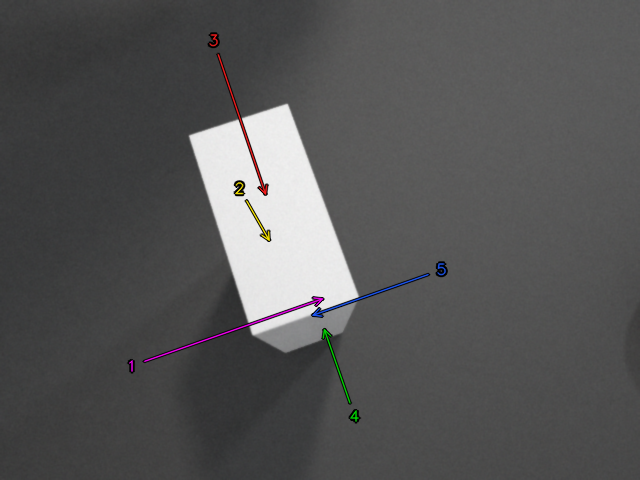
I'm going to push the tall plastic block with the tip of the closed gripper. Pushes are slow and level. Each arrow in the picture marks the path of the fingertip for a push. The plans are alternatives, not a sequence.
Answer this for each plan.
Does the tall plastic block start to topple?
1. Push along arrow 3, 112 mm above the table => Yes.
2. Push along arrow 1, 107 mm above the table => Yes.
